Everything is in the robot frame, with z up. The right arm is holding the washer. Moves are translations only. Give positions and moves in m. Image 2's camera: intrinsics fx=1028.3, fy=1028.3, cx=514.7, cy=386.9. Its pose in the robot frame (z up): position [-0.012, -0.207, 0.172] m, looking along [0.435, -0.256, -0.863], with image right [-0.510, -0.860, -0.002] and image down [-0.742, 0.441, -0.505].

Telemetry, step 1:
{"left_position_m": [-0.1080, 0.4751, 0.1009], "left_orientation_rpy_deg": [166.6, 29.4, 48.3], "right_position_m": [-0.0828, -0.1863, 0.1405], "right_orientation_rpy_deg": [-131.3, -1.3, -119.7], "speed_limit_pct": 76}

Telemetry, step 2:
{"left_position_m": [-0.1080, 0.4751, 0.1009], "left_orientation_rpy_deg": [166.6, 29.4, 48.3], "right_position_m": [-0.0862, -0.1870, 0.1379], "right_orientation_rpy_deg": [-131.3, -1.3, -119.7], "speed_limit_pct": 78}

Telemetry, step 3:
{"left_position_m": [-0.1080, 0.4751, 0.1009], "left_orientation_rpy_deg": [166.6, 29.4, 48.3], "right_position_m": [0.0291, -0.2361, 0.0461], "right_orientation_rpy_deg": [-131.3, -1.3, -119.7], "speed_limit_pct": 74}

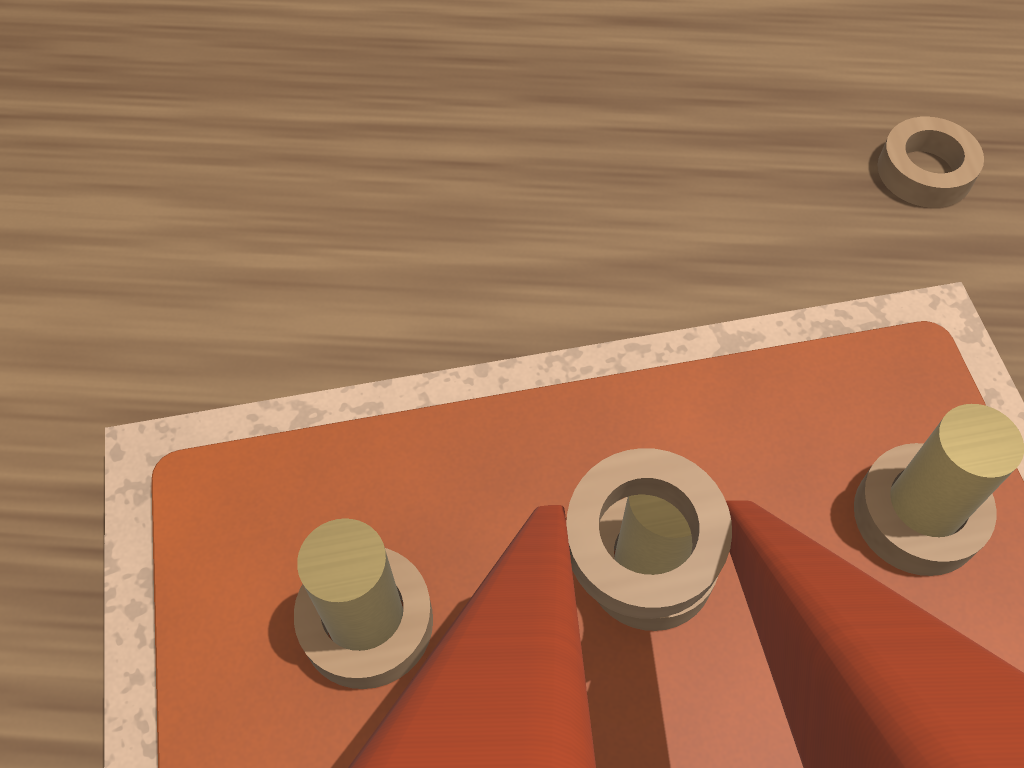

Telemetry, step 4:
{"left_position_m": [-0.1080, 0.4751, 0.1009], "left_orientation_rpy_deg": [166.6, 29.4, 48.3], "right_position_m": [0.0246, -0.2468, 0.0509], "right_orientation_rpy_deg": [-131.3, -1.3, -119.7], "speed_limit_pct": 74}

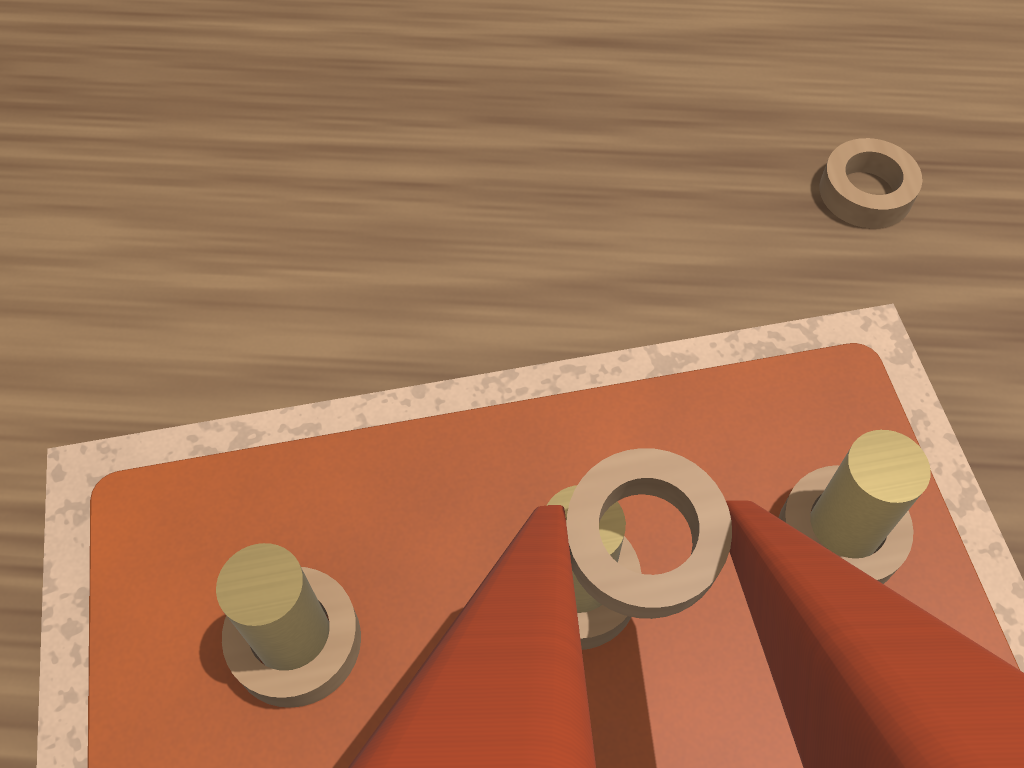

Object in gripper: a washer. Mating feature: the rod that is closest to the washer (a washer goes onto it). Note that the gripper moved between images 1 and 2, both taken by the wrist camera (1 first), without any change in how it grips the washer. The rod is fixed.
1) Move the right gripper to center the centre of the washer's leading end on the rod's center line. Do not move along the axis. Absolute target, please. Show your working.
Now at [0.0246, -0.2468, 0.0509]
Move by [0.0088, 0.0029, 0.0000]
x: 0.0246 + 0.0088 = 0.0334
y: -0.2468 + 0.0029 = -0.2439
z: 0.0509 + 0.0000 = 0.0509
=> [0.0334, -0.2439, 0.0509]
